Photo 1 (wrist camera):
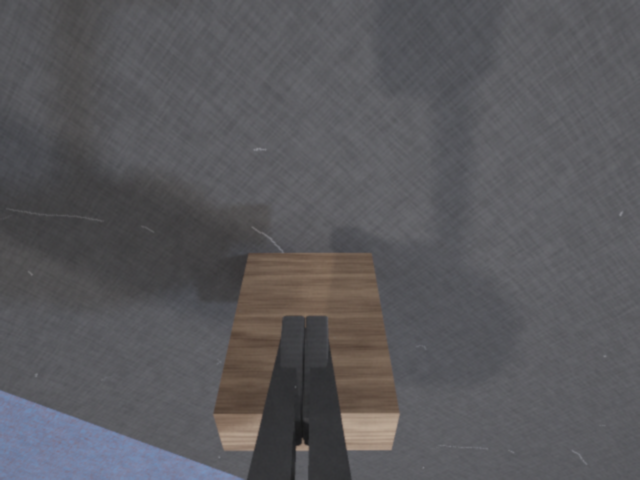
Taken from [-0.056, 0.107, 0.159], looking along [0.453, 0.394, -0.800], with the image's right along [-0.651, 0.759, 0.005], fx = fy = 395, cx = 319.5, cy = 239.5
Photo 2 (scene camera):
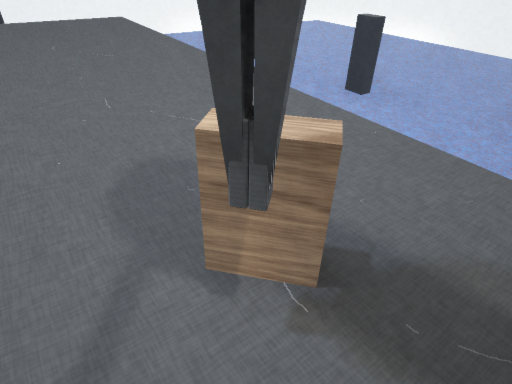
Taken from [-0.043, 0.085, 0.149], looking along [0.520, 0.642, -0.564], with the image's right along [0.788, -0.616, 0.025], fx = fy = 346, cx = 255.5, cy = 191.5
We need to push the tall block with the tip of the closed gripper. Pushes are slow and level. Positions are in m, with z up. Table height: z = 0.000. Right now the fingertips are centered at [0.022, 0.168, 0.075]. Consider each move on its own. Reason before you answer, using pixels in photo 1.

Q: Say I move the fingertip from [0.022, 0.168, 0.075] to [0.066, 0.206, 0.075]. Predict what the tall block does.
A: Center of mass: [309, 336]
Path: [305, 328] to [308, 424]
The push is 0.075 m up, and the edge of the base is 0.013 m past the center of mass.
Tipping takes table friction over about 0.2, and most tables have more.
Answer: It starts to tip over.

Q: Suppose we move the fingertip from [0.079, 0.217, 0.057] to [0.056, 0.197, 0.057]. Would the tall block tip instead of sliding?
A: Center of mass: [309, 336]
Path: [309, 405] to [308, 366]
The push is 0.057 m up, and the edge of the base is 0.013 m past the center of mass.
Tipping takes table friction over about 0.2, and most tables have more.
Answer: Yes.

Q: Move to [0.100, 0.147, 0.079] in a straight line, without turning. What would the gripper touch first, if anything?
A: Path of the gripper's tip: [305, 328] to [132, 418]
Height above the table: 0.075 m to 0.079 m
After 0.038 m, a finger hits the tall block at [217, 414].
Answer: The tall block
